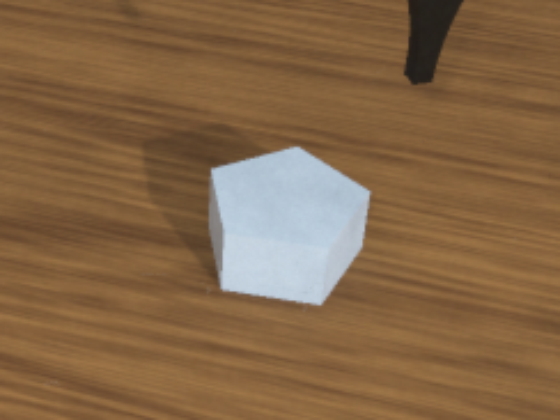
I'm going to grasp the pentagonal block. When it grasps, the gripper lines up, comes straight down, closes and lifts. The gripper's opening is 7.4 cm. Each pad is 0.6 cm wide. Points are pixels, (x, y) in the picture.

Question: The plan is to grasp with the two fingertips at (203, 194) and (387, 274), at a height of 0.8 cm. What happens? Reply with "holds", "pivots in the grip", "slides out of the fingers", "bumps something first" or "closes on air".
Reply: holds
